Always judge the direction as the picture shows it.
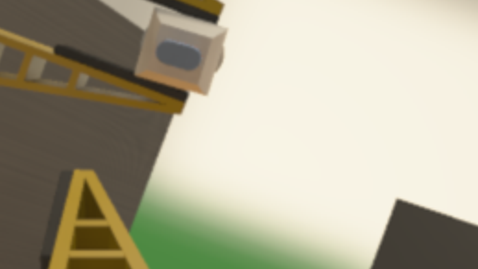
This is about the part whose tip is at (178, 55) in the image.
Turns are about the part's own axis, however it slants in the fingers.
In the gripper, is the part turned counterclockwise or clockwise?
Counterclockwise
